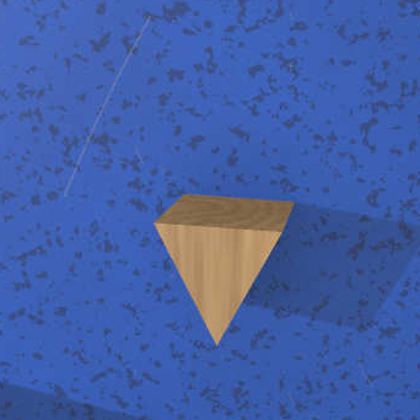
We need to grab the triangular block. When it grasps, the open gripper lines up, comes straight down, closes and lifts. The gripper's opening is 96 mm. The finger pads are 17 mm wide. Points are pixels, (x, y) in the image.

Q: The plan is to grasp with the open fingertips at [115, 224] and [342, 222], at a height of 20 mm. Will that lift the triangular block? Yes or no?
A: Yes
